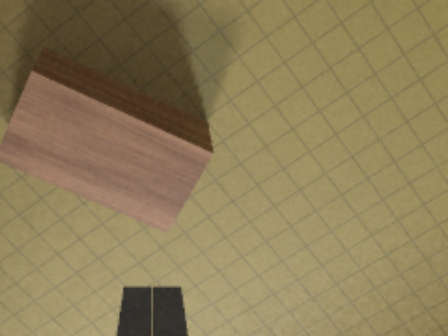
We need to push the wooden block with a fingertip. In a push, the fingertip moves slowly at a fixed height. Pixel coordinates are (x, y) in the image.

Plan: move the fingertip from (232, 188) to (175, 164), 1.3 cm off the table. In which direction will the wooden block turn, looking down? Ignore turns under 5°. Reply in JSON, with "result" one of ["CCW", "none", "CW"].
{"result": "none"}
